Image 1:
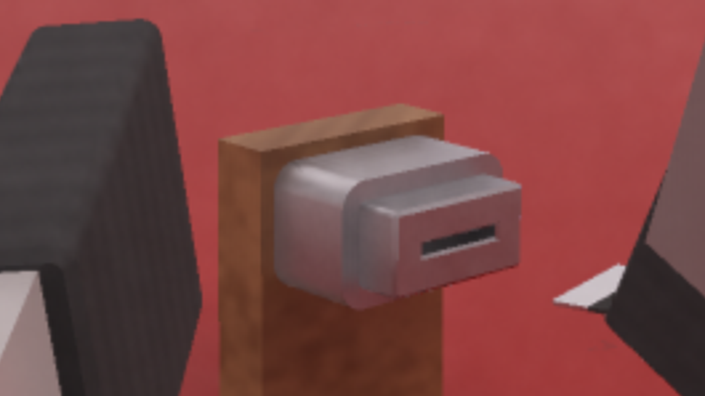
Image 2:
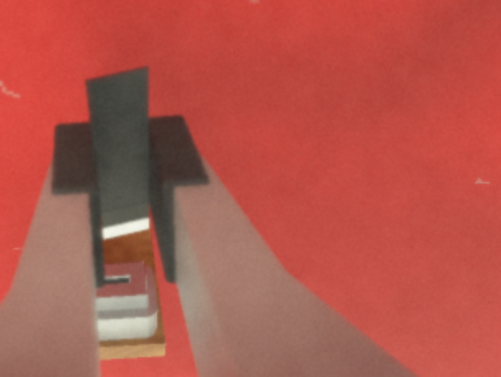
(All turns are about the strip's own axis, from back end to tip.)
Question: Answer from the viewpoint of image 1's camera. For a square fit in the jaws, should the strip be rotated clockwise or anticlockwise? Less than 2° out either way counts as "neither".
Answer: Clockwise
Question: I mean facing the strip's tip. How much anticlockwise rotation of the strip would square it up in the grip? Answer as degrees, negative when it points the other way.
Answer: 9
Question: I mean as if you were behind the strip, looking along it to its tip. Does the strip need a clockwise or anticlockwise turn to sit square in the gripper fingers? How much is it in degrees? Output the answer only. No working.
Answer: Clockwise, 9°
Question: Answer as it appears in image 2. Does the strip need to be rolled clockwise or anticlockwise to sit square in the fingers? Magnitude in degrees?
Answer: Clockwise, 9°
